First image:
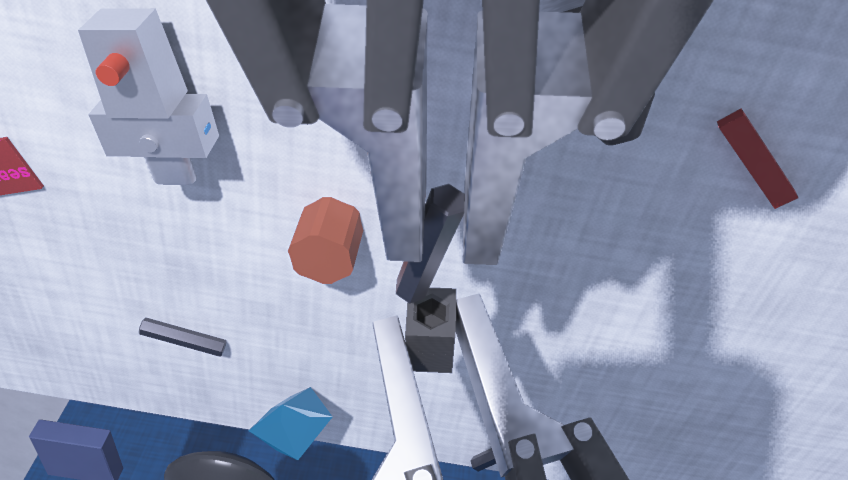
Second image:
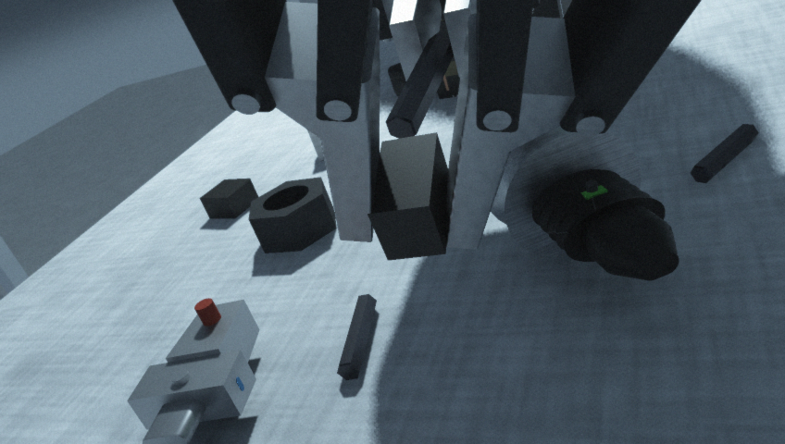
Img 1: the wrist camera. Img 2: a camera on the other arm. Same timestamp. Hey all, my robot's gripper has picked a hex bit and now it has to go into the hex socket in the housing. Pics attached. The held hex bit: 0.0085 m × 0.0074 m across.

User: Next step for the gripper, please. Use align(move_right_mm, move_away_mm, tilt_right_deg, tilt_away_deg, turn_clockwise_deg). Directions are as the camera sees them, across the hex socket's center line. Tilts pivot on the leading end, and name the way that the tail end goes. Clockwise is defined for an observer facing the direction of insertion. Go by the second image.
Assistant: align(5.3, -1.3, -12, 5, 0)
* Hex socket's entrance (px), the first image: (431, 311)
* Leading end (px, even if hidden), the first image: (410, 289)
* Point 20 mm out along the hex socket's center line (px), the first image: (431, 273)
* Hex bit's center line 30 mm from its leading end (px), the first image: (437, 223)
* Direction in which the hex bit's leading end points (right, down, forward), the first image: [-0.22, 0.53, 0.81]
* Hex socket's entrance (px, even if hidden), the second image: (417, 161)
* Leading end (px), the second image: (400, 129)
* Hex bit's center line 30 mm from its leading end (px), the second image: (433, 62)
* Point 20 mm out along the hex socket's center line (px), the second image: (424, 110)
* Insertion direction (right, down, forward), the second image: [-0.11, 0.71, -0.70]
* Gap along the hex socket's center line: 13 mm
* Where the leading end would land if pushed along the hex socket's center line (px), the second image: (394, 161)
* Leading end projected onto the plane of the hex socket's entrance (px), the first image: (410, 313)
